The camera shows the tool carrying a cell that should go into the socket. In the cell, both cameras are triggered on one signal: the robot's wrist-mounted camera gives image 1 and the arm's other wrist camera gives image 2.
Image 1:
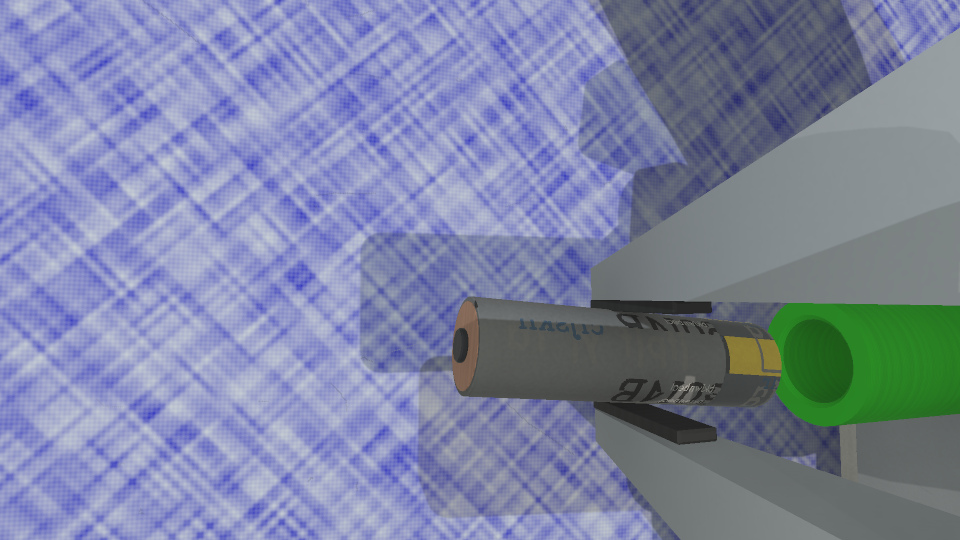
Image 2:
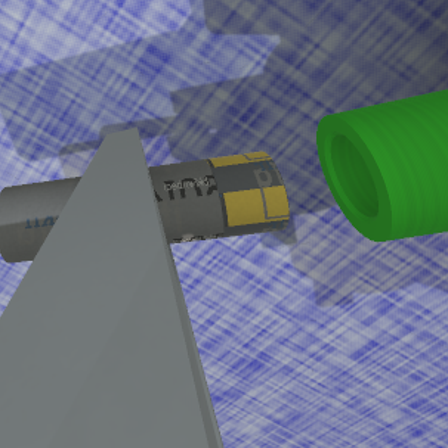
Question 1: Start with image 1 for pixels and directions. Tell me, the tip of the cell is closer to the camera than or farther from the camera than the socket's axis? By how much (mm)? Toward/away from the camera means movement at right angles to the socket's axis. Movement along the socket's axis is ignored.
0 mm
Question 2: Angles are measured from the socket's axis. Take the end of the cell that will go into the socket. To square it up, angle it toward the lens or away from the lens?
Toward the lens
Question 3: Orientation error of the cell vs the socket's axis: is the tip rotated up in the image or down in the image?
Down
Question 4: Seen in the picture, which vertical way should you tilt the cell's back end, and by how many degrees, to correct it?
Down, 6°
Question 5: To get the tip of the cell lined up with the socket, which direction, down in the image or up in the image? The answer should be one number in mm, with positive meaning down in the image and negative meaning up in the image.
0
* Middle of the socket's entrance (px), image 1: (811, 360)
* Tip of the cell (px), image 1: (748, 364)
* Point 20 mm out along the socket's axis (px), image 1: (736, 365)
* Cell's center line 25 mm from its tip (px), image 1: (650, 358)
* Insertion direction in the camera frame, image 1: [0.97, -0.01, 0.24]
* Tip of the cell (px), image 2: (271, 189)
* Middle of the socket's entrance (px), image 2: (348, 175)
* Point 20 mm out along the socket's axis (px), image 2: (257, 192)
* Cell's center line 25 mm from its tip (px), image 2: (166, 203)
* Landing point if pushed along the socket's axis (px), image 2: (347, 175)
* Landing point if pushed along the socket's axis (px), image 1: (811, 360)
